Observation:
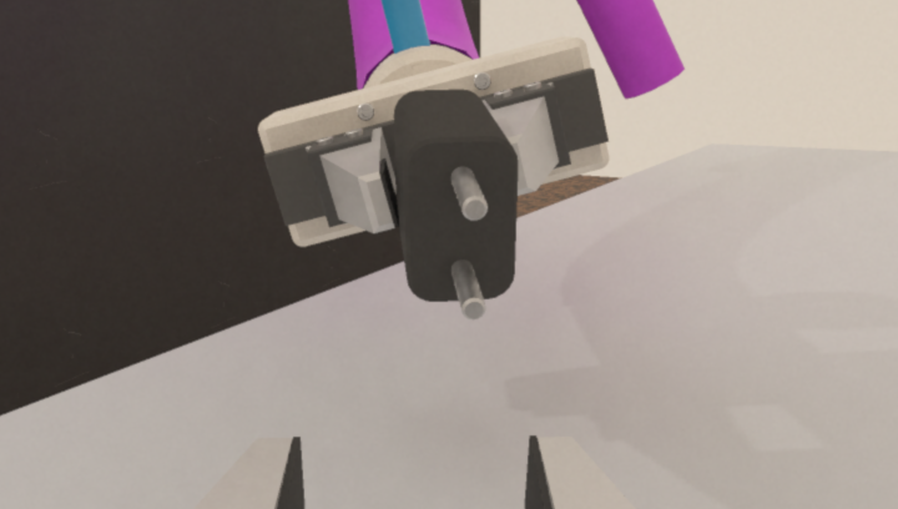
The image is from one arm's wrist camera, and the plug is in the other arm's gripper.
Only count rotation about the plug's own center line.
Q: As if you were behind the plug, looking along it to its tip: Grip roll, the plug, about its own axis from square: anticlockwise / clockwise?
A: anticlockwise
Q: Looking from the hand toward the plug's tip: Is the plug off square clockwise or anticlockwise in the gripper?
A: anticlockwise
